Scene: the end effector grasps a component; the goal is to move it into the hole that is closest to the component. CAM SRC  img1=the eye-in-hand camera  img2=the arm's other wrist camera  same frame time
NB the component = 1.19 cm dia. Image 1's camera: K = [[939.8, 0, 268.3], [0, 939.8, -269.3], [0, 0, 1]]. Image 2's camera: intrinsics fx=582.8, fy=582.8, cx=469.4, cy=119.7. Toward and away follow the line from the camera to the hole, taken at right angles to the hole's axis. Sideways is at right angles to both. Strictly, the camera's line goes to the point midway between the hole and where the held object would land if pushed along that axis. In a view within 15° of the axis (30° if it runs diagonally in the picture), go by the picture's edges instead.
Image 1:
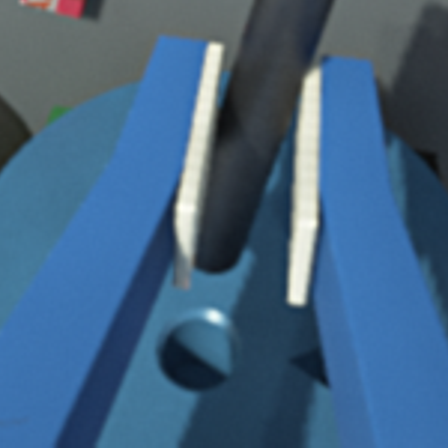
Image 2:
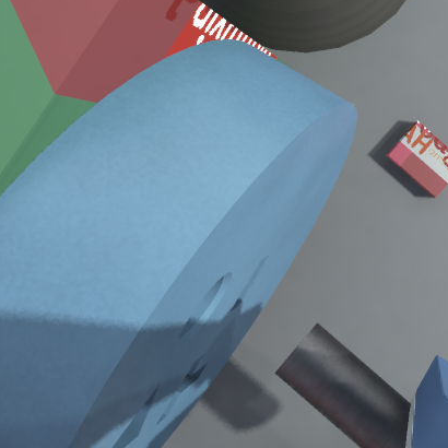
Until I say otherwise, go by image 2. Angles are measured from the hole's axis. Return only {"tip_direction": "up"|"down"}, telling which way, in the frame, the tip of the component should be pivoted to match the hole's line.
{"tip_direction": "down"}

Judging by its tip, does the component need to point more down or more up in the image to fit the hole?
down

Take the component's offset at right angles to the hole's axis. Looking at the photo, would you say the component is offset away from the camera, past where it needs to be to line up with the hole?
Yes

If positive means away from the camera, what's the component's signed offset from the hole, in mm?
+5.7 mm

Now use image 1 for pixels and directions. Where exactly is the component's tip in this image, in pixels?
(210, 243)

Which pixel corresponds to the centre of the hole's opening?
(199, 348)

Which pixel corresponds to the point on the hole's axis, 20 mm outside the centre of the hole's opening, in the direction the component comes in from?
(206, 266)

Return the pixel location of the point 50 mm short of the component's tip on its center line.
(286, 20)

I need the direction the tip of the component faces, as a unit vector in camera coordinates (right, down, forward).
[-0.26, 0.89, 0.36]

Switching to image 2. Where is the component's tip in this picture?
(296, 347)

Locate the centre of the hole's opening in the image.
(205, 308)

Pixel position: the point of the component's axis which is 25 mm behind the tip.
(391, 429)

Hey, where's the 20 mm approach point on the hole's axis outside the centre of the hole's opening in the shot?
(297, 361)

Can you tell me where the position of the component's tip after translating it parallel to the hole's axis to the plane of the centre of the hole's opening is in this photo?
(217, 301)

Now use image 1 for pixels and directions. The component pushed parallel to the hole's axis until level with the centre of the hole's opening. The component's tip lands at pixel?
(203, 316)
